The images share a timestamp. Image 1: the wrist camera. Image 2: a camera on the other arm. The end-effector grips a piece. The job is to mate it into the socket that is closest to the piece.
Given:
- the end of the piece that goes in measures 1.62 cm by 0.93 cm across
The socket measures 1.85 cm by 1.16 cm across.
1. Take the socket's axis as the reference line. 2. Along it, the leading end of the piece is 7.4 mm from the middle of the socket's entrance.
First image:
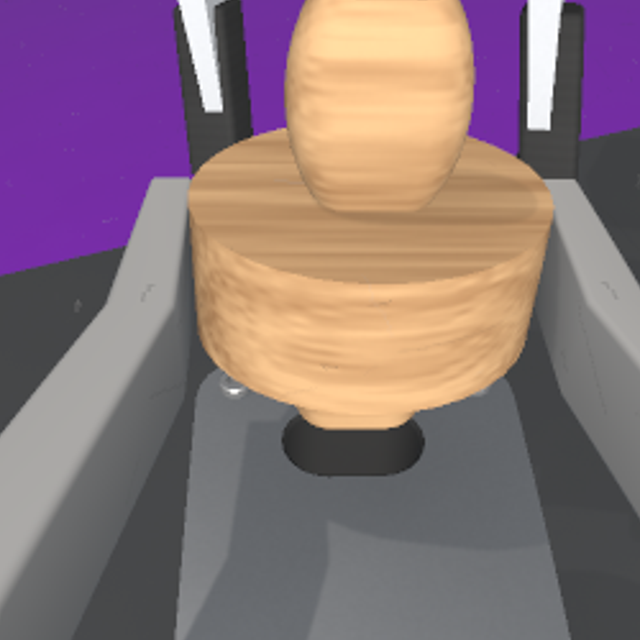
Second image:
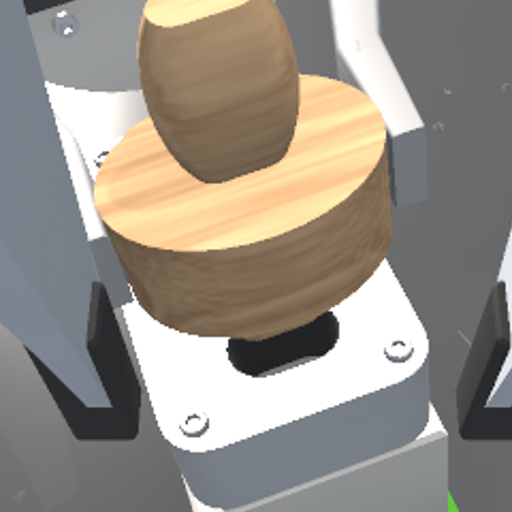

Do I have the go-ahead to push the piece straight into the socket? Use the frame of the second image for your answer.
Yes. It's lined up and straight, so guide it straight in.
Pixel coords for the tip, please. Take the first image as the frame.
[356, 403]
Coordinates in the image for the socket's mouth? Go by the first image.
[353, 440]
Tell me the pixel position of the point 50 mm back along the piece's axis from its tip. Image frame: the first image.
[381, 50]
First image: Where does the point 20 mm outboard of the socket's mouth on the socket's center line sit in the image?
[362, 333]
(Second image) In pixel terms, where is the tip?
[276, 311]
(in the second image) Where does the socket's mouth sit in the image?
[283, 339]
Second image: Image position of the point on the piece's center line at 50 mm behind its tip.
[213, 50]
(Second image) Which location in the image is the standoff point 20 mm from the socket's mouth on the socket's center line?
[264, 260]
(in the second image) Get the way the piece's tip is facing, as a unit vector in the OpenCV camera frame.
[0.13, 0.55, 0.82]
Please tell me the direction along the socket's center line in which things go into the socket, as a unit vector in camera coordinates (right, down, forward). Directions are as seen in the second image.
[0.13, 0.55, 0.82]
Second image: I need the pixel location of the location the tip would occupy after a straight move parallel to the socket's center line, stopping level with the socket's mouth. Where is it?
[283, 339]
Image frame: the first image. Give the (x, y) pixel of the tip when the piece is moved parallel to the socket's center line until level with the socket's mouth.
[353, 440]
